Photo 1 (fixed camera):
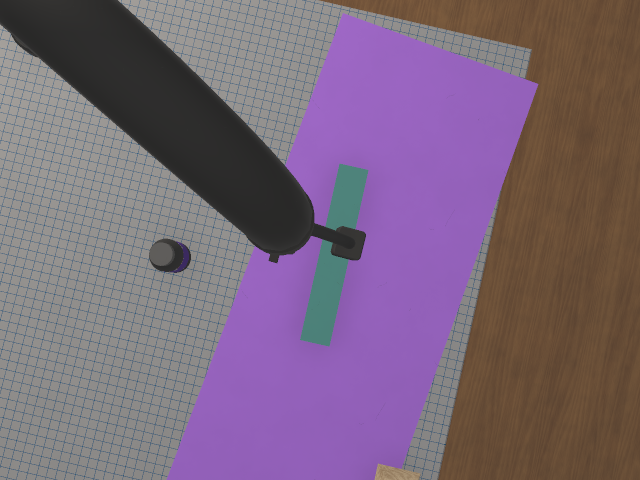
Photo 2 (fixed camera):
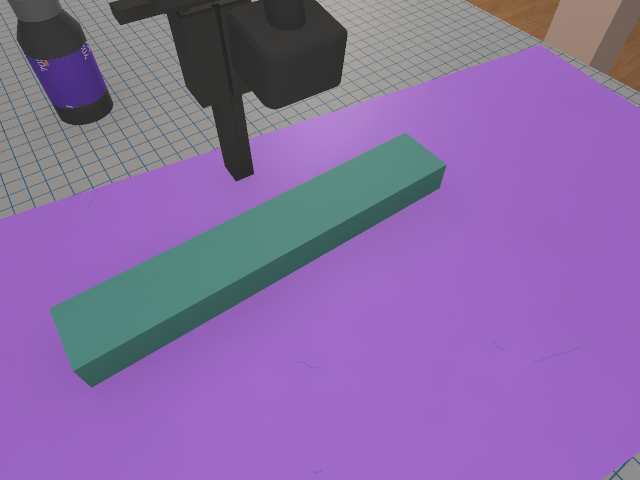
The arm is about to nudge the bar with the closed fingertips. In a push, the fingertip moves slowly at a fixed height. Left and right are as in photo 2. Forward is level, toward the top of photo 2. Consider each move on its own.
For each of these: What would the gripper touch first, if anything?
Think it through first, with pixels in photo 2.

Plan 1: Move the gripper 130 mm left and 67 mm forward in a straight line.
Path of the gripper's tip: [239, 170] to [78, 109]
Height above the table: 6 mm to 6 mm
After 120 mm, a finger hits the bottle at [58, 43].
Answer: The bottle

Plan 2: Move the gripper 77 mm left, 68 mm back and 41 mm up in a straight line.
Path of the gripper's tip: [239, 170] to [62, 203]
Height above the table: 6 mm to 47 mm
Nothing is in the way.
Answer: Nothing

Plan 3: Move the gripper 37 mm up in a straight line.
Path of the gripper's tip: [239, 170] to [230, 125]
Height above the table: 6 mm to 43 mm
Nothing is in the way.
Answer: Nothing
